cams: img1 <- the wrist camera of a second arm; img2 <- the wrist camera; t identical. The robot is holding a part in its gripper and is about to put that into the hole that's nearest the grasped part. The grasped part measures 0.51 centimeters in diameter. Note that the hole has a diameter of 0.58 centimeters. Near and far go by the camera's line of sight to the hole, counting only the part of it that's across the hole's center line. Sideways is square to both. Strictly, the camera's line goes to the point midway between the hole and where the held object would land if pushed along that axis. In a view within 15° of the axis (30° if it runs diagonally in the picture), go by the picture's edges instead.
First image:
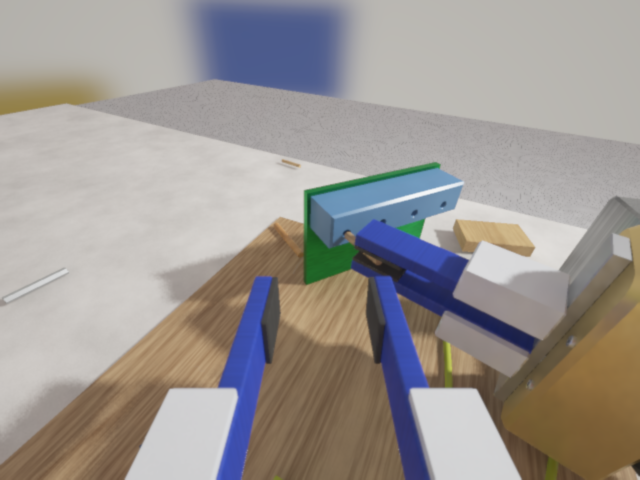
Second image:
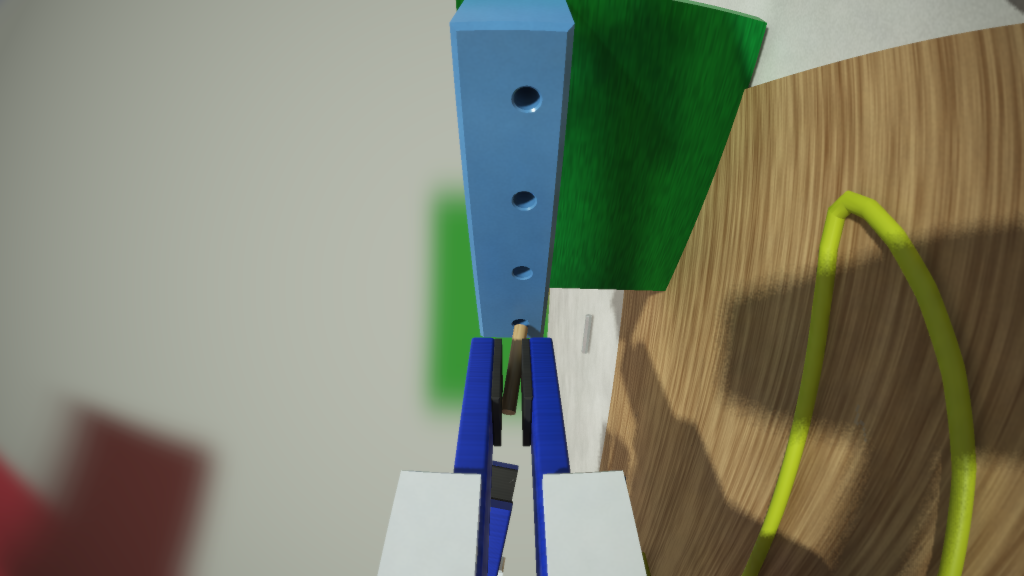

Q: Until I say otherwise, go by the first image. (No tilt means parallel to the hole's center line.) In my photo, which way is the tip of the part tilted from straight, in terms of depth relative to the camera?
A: Away from the camera

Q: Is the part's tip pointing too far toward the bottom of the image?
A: Yes

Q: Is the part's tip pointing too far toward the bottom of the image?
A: Yes
